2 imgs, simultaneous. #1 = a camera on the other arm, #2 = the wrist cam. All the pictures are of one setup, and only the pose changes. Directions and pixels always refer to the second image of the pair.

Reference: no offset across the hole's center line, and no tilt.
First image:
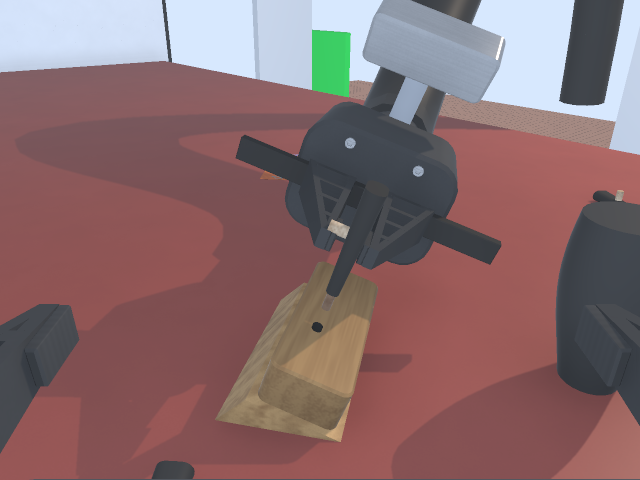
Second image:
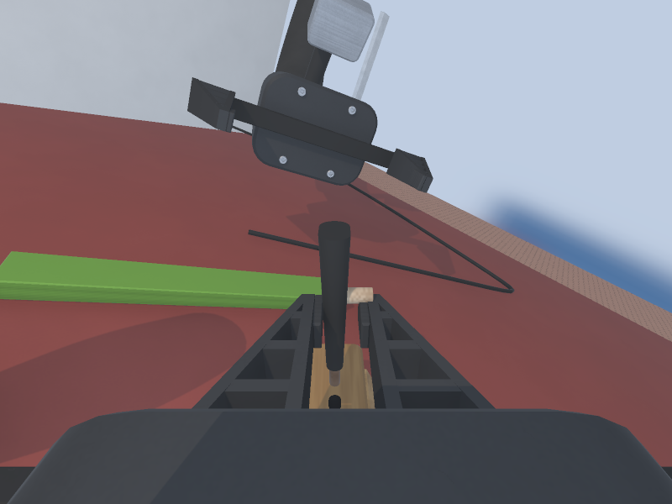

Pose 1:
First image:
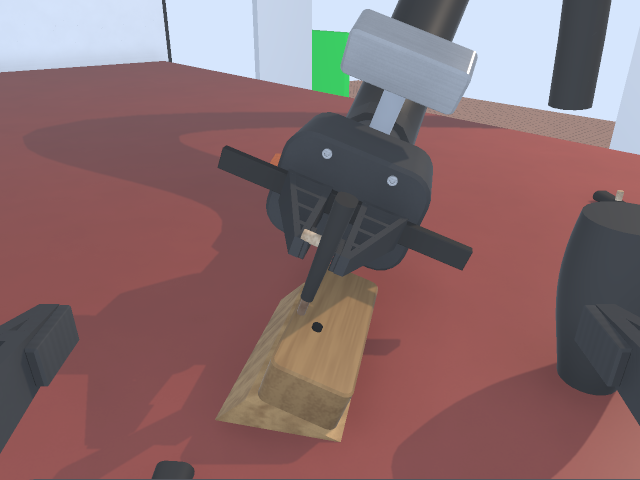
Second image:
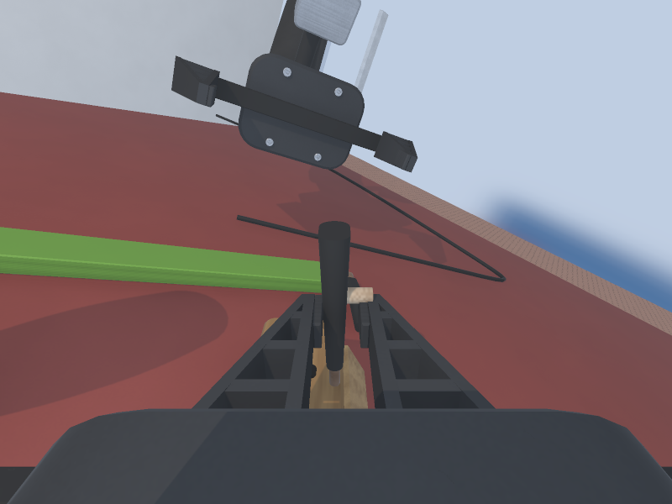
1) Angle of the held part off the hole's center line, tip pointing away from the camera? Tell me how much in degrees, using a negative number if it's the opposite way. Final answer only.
0
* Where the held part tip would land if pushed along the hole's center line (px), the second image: [334, 381]

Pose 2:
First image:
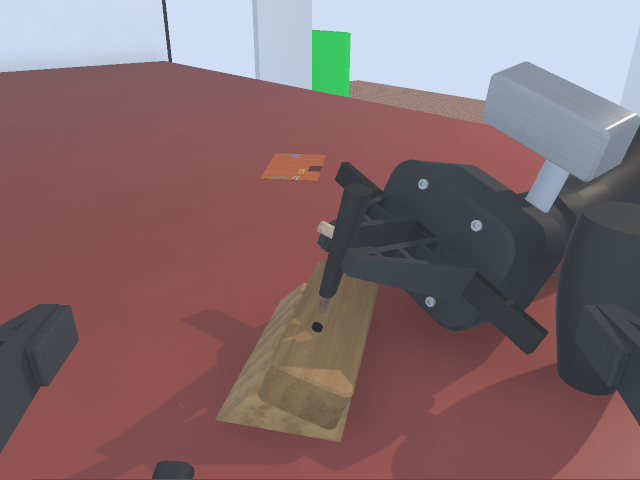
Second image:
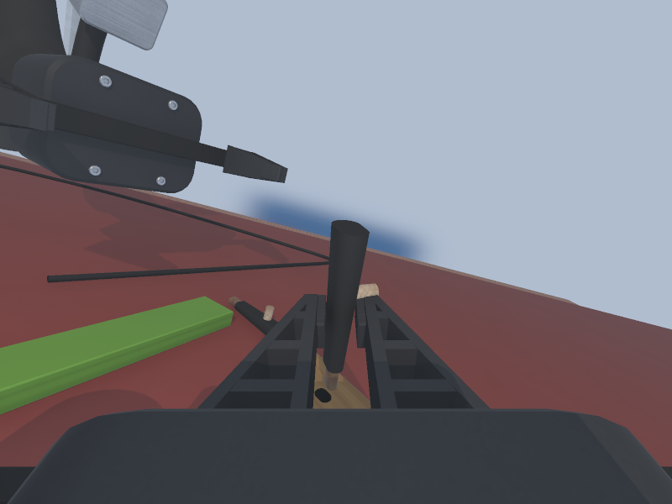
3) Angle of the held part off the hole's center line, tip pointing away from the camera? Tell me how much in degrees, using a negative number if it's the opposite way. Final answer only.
-3
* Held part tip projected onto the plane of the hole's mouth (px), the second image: [330, 399]

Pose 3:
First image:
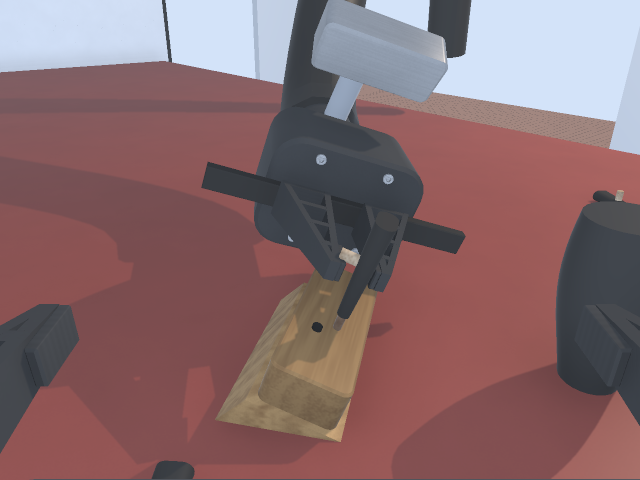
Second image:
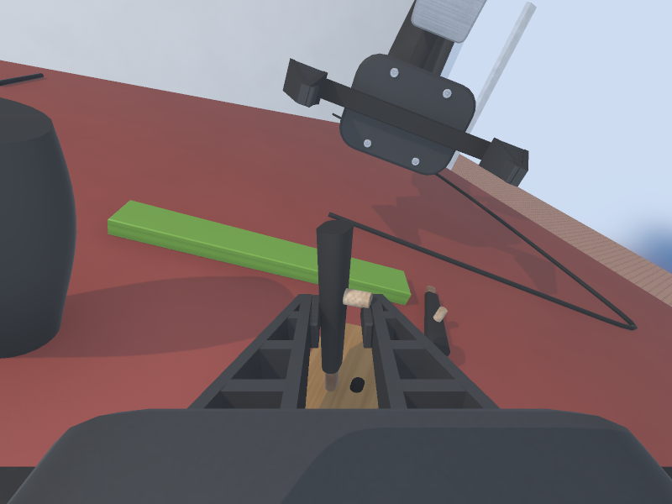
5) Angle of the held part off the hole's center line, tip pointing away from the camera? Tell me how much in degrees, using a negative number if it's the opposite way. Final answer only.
-5
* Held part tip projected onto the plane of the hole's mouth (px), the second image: [331, 388]

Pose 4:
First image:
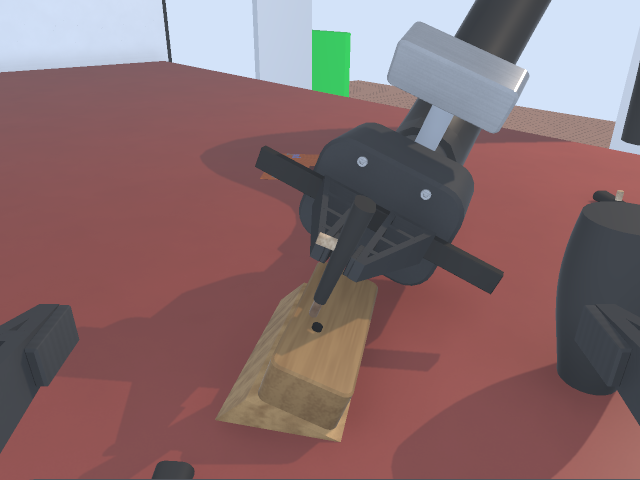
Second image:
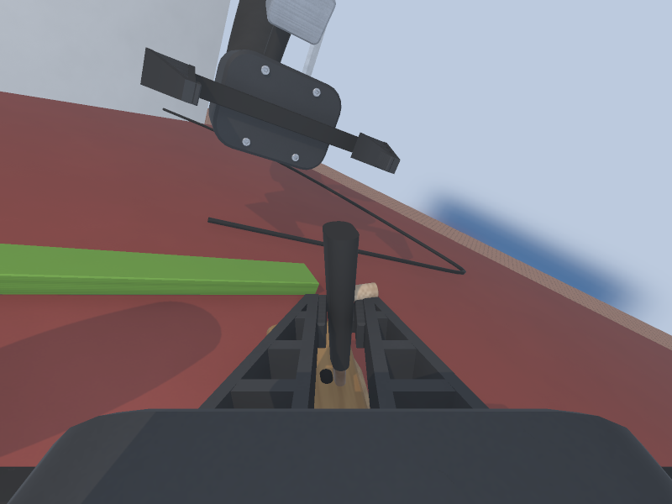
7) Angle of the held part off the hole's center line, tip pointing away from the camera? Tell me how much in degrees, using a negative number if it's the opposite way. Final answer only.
0
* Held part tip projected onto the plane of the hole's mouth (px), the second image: [339, 385]

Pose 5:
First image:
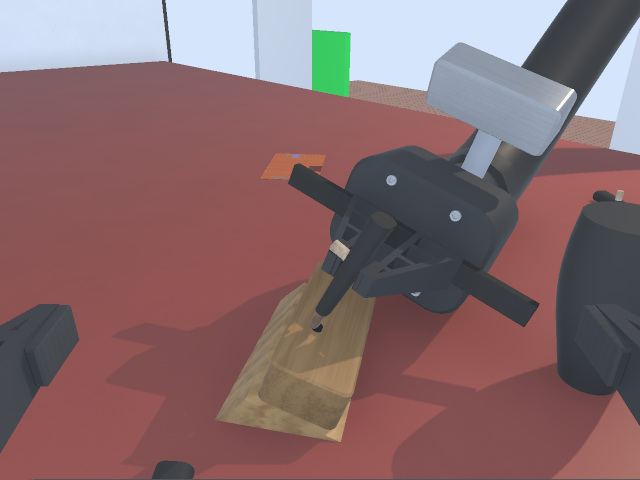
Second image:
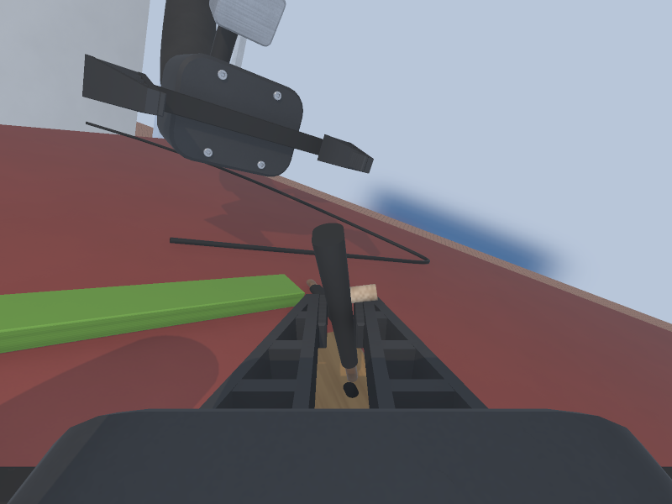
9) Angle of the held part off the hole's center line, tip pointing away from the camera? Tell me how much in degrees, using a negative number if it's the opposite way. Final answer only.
4
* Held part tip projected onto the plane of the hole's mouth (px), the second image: [352, 381]
